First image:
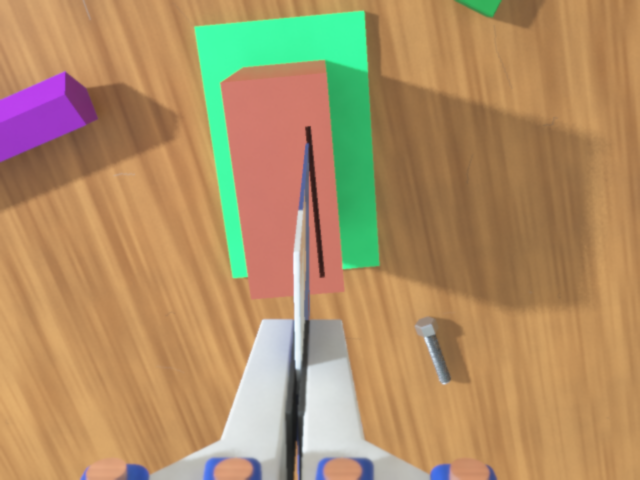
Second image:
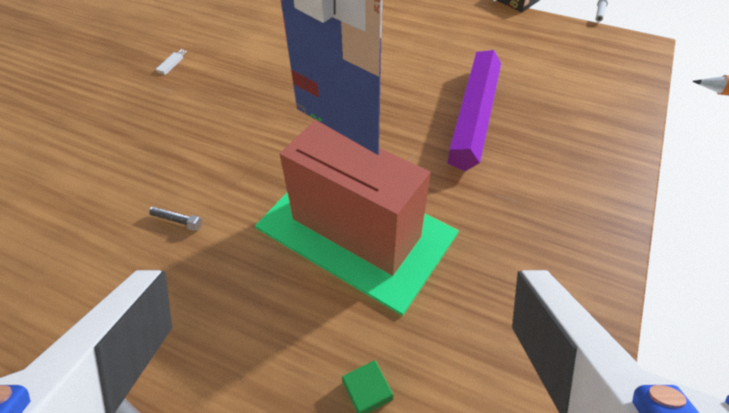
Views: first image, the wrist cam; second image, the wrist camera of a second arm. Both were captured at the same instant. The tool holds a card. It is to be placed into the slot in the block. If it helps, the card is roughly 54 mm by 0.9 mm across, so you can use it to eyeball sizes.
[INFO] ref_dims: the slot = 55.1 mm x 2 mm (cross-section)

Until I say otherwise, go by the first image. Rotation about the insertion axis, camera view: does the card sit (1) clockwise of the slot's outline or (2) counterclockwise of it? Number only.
1

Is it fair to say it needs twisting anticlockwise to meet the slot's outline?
Yes

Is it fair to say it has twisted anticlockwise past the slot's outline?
No

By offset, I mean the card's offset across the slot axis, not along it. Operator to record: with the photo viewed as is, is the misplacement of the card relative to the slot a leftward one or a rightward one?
Leftward

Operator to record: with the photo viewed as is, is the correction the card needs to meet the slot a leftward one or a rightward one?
Rightward

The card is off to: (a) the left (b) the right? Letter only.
a
